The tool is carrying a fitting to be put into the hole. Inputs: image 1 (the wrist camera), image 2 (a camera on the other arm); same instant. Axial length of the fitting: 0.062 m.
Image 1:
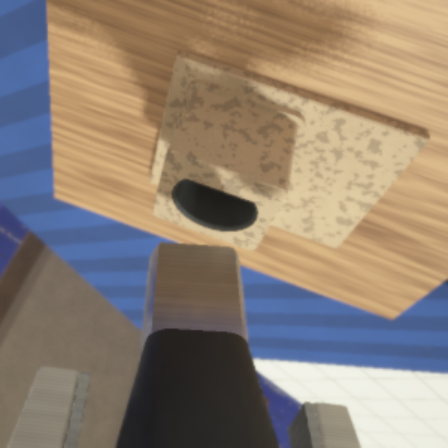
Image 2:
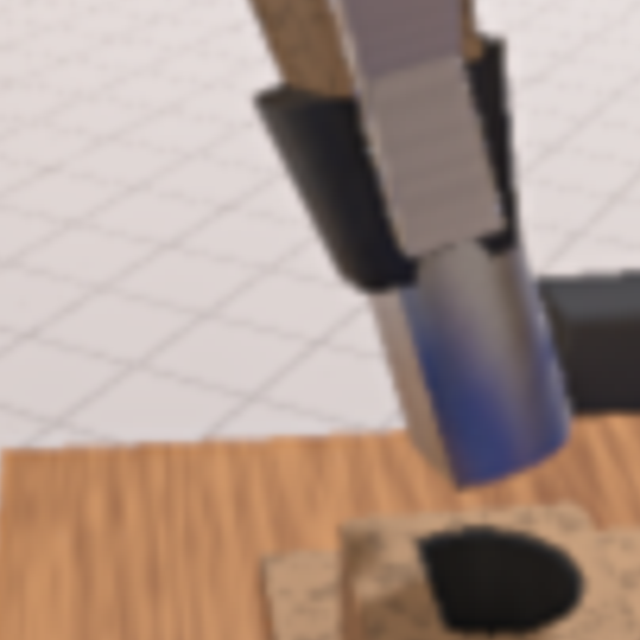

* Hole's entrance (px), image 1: (213, 205)
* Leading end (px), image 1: (194, 261)
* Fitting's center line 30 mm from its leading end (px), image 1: (194, 386)
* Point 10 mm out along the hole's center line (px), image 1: (205, 235)
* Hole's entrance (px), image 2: (486, 579)
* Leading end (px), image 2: (483, 453)
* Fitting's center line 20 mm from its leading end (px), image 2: (439, 297)
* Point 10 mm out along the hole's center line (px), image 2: (491, 511)
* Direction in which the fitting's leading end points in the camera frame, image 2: [0.27, 0.94, 0.22]
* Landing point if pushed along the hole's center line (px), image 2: (475, 583)
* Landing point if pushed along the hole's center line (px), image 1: (212, 201)
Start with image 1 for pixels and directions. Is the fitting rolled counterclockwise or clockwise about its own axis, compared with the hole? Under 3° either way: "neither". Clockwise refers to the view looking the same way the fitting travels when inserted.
Counterclockwise
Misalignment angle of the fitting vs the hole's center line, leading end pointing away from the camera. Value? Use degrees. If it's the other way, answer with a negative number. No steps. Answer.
15
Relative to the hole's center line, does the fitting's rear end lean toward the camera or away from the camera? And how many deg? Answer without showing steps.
Toward, 15°
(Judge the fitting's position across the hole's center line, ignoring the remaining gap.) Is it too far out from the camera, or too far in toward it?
Too far in toward the camera, 1.7 mm.
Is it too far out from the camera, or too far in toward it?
Too far in toward the camera, 1.7 mm.
